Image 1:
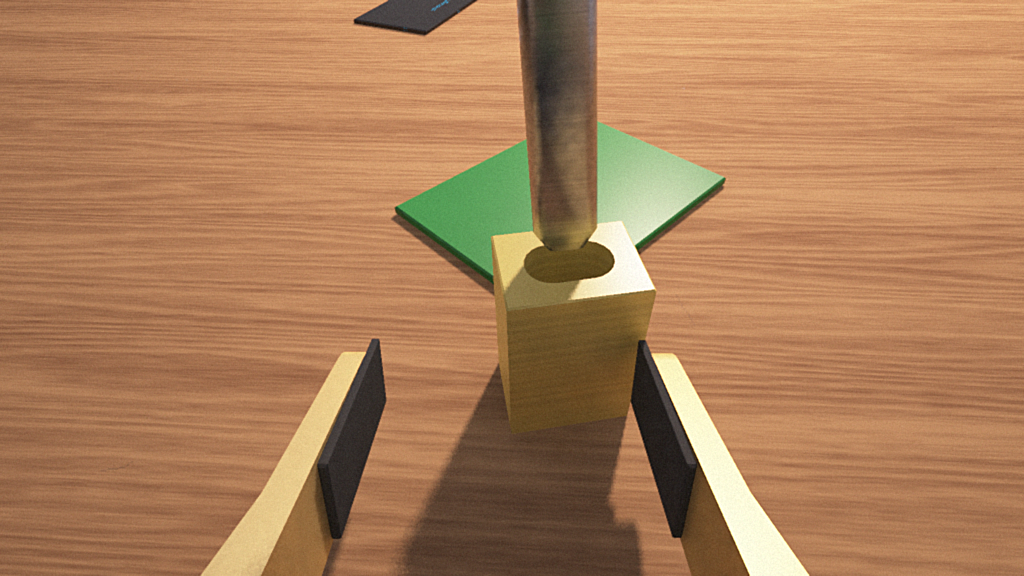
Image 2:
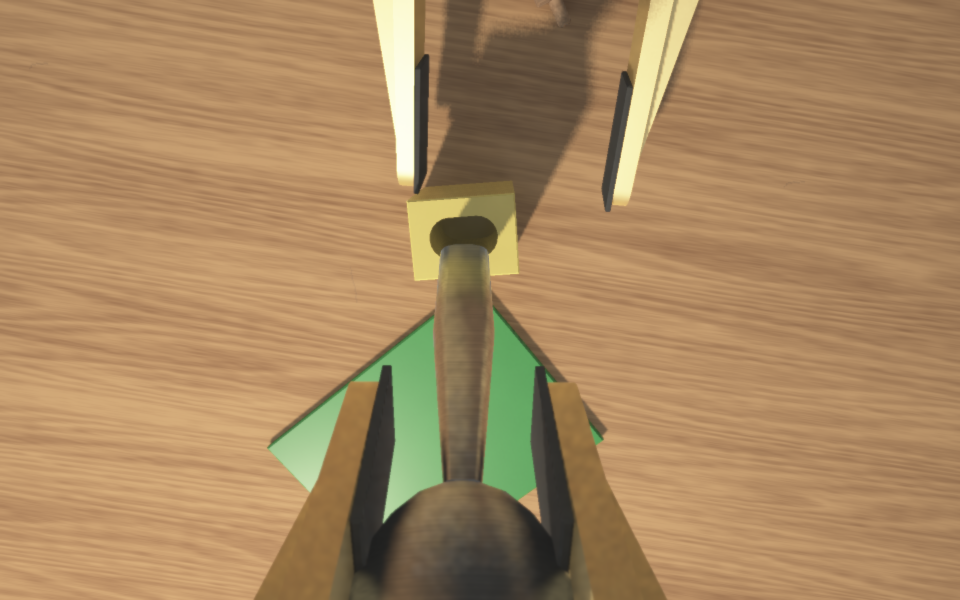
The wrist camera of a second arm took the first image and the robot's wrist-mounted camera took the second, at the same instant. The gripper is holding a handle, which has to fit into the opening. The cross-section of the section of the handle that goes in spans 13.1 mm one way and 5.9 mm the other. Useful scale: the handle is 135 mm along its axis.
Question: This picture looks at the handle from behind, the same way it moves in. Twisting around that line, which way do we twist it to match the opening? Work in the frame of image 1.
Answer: Counterclockwise.
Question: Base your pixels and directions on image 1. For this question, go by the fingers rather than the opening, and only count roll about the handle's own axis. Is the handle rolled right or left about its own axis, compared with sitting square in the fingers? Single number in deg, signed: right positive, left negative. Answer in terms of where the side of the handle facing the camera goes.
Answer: 0
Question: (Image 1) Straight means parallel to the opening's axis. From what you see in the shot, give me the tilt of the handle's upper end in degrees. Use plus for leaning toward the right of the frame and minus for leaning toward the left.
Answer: -5°
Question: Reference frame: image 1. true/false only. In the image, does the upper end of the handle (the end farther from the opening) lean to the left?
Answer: true
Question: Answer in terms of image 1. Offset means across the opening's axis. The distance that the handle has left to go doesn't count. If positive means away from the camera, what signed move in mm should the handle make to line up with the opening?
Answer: -3 mm
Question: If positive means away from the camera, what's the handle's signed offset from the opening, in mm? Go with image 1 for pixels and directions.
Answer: +3 mm
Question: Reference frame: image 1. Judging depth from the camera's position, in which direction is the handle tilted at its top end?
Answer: Away from the camera's position
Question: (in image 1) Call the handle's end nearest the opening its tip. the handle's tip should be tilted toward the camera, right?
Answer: no
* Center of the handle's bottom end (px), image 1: (565, 246)
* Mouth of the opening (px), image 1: (569, 261)
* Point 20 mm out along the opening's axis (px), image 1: (575, 178)
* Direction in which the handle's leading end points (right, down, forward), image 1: [0.07, 0.84, 0.54]
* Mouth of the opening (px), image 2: (463, 237)
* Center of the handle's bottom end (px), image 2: (464, 250)
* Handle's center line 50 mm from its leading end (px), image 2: (463, 340)
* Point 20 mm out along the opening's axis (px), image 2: (459, 250)
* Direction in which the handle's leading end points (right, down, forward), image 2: [-0.02, -0.44, 0.90]
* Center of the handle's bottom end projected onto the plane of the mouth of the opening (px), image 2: (464, 249)
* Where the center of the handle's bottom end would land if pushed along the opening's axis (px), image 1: (565, 250)
